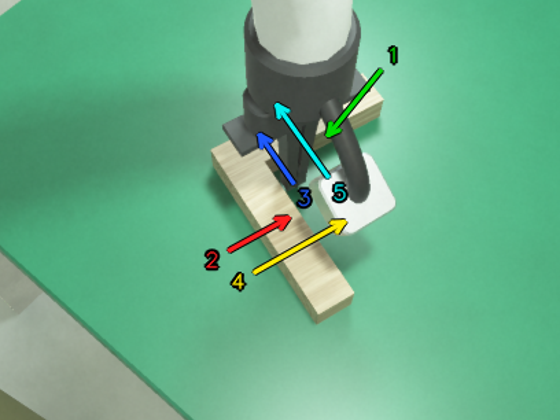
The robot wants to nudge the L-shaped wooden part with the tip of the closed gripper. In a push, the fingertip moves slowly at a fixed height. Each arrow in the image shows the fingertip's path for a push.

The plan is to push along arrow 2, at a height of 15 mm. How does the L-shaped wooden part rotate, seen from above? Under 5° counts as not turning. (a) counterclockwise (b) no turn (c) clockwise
a
